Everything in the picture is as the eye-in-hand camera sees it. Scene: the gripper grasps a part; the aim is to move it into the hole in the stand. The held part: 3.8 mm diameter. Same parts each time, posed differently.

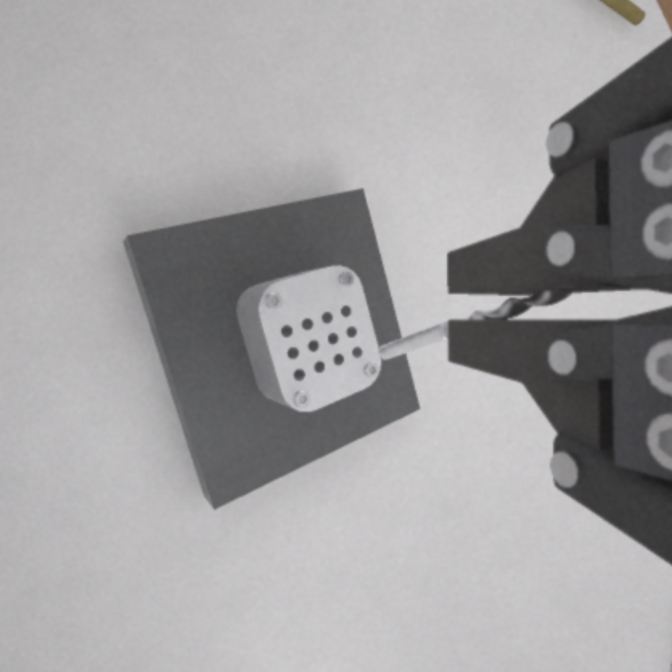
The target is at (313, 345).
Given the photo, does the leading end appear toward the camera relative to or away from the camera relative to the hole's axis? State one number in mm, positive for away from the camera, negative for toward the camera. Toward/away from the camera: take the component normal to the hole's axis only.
1.0

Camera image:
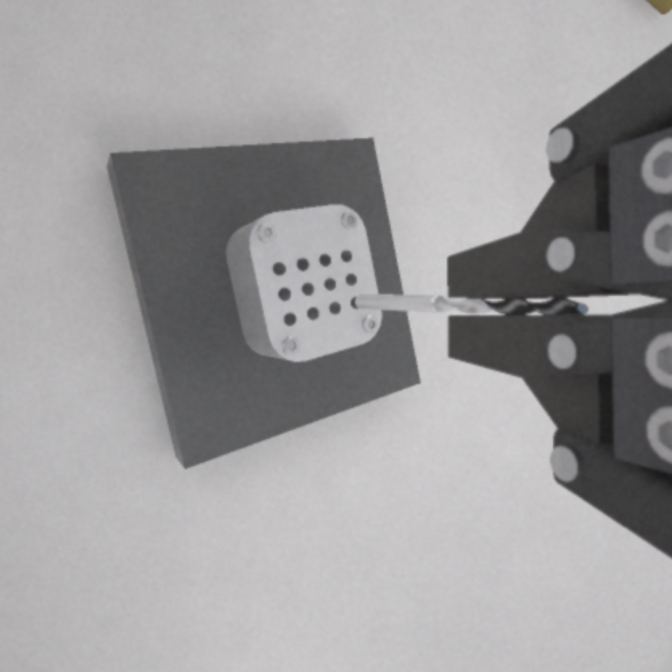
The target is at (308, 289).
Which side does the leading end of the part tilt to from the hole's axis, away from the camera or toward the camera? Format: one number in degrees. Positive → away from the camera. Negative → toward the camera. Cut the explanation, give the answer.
-9.6
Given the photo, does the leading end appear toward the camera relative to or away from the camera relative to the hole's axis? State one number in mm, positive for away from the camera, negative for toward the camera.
2.6

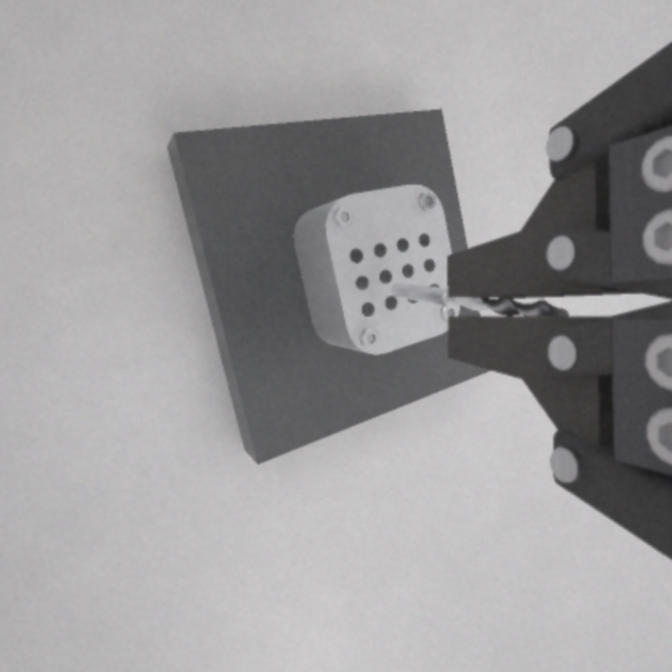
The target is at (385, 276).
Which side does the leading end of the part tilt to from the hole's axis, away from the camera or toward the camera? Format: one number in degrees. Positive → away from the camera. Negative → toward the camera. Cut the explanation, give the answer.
4.0
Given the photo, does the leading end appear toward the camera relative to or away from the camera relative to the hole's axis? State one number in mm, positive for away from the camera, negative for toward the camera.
0.0

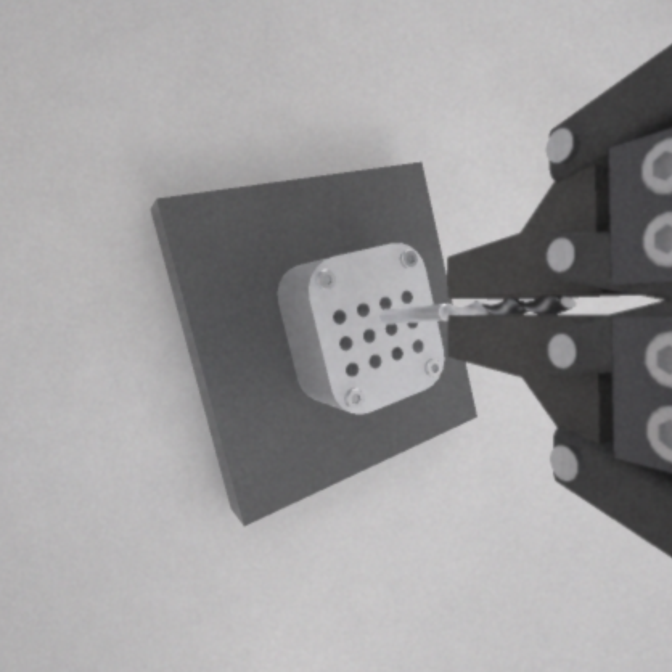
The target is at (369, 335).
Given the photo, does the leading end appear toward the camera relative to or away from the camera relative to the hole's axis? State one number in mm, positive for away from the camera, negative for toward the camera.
-0.4

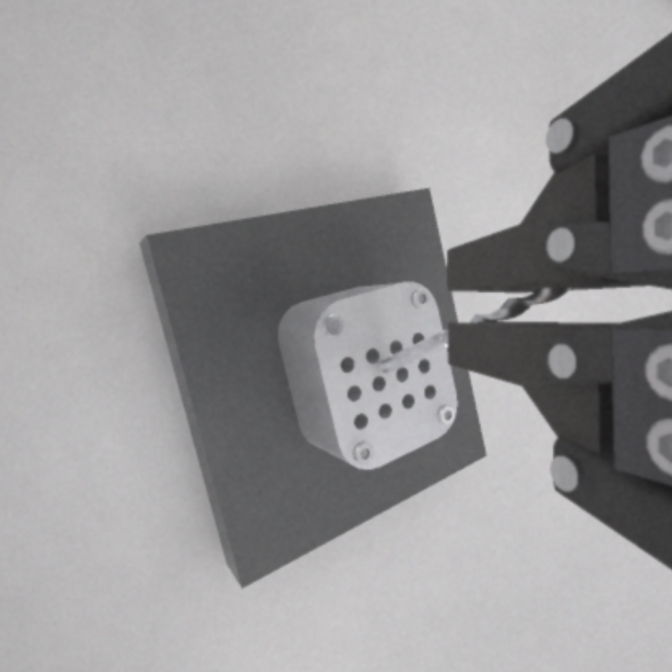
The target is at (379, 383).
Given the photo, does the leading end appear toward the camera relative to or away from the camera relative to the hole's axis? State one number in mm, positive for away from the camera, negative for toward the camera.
0.6

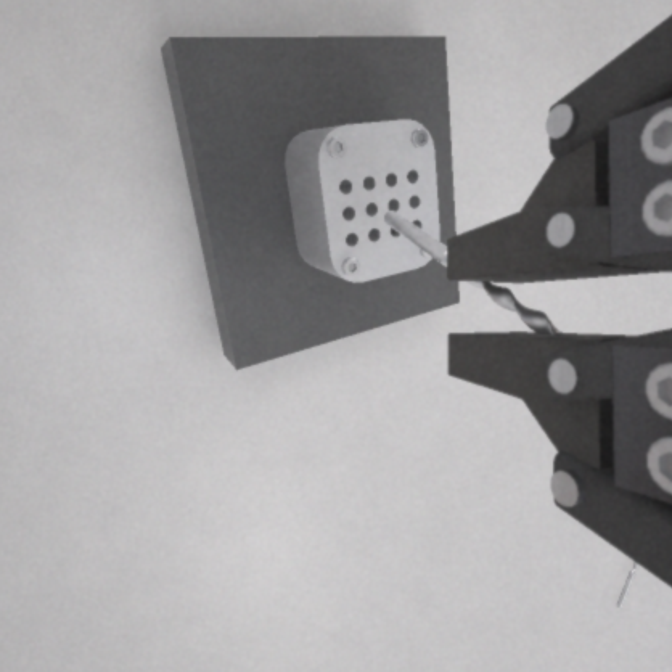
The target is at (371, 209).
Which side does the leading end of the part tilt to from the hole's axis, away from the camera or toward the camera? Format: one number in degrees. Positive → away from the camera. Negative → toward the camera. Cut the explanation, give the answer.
-0.9
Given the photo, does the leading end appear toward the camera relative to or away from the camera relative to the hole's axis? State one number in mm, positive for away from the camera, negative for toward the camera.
-4.4
